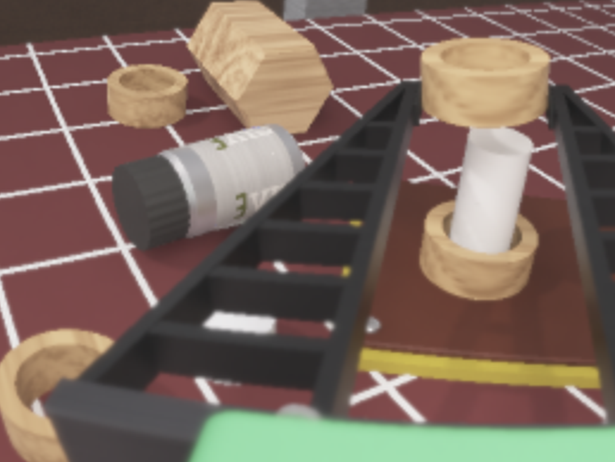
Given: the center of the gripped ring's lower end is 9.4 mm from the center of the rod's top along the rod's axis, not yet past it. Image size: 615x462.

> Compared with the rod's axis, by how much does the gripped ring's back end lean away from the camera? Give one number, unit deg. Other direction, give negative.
0

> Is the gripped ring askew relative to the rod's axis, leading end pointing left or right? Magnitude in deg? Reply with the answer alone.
right, 9°

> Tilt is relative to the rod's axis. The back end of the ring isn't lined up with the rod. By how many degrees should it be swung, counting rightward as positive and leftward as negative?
+9°

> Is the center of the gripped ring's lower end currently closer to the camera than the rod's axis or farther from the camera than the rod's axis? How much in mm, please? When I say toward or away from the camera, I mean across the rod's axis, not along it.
closer, 1.9 mm

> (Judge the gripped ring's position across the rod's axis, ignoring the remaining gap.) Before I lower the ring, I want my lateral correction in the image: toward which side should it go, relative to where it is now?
The right.

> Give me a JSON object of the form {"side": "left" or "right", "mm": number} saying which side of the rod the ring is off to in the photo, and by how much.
{"side": "left", "mm": 5.6}
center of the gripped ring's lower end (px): (484, 103)
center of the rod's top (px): (500, 140)
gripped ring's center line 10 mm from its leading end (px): (485, 63)
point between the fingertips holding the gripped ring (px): (484, 93)
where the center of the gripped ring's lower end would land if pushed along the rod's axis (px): (477, 139)
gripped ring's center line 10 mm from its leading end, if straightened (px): (491, 64)
